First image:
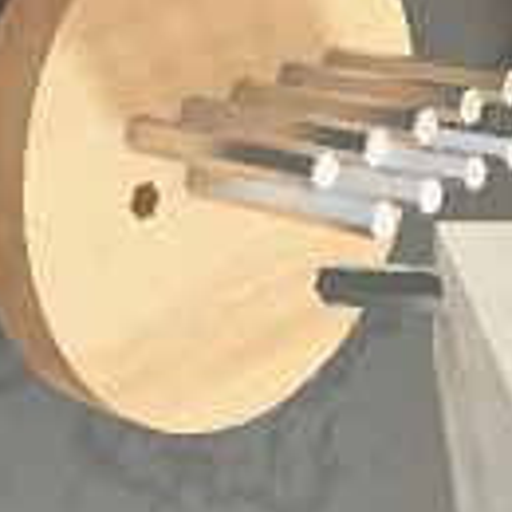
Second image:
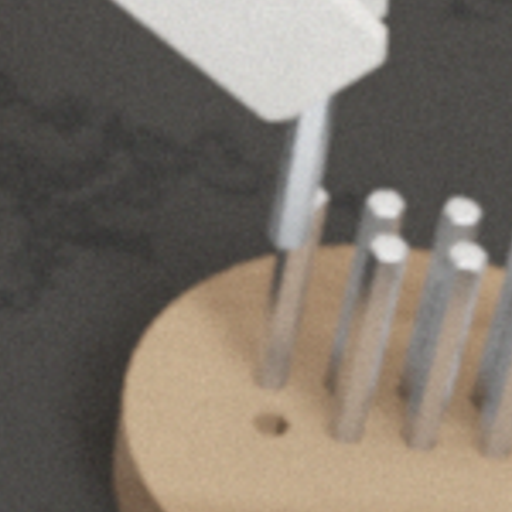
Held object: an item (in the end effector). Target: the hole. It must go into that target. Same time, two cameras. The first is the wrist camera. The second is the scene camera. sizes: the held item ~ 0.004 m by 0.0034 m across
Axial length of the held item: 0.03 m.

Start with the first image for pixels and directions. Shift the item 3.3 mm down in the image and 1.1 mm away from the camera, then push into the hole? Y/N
No. That move goes the wrong way. Tilt the item's rear end 9° down in the image and 4° away from the camera, pivoting on its tip. Turn it 4° counterclockwise, as seen from its rear end. Shift the item 3.3 mm up in the image and 1.1 mm away from the camera. Then guide it straight in.
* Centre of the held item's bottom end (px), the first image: (326, 282)
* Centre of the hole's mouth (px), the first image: (145, 201)
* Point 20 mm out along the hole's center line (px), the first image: (289, 236)
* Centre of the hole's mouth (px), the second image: (270, 423)
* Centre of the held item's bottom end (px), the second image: (287, 241)
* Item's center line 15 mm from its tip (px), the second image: (313, 106)
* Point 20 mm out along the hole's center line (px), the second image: (301, 279)
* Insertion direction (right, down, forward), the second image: [-0.04, 0.74, 0.68]
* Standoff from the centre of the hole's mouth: 26.5 mm
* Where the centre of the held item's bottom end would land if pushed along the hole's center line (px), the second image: (247, 436)
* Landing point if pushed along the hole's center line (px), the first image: (129, 230)
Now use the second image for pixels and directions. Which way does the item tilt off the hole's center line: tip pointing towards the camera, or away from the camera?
Towards
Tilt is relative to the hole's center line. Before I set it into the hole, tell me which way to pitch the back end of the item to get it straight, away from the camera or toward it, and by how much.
Toward the camera by 9°
